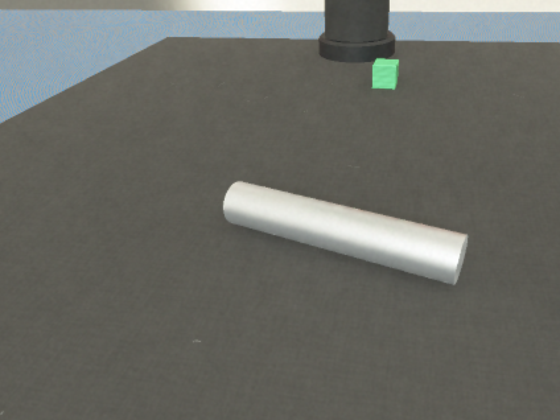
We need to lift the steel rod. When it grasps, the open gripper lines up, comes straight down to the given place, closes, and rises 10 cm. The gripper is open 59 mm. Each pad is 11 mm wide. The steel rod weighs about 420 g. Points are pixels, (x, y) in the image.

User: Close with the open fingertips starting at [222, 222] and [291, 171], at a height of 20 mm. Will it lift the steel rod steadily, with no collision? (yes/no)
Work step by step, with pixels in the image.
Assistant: Way in: clear.
The fingers overlap it by 3 mm from their tips.
They meet a corner or a slope.
That's too steep for friction to hold.
Answer: no
